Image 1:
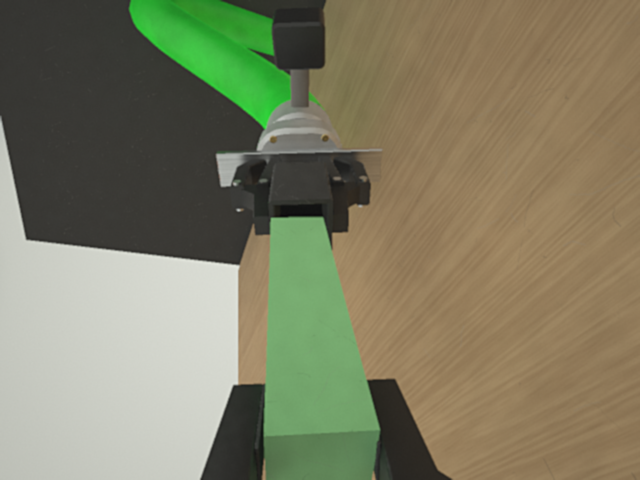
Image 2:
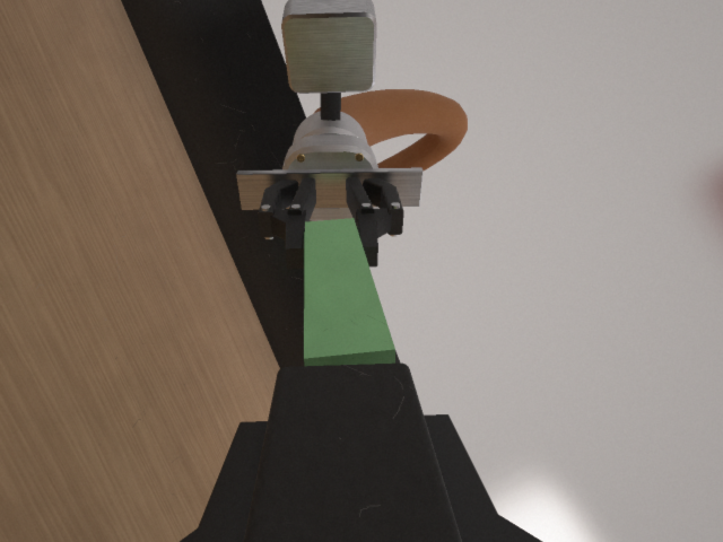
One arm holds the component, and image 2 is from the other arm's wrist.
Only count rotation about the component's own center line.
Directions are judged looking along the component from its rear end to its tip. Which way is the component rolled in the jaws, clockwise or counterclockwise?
Clockwise
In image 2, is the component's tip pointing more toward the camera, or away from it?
Toward
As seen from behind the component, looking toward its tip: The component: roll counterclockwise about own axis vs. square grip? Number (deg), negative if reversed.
-3
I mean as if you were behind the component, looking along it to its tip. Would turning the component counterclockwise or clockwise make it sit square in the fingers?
Counterclockwise
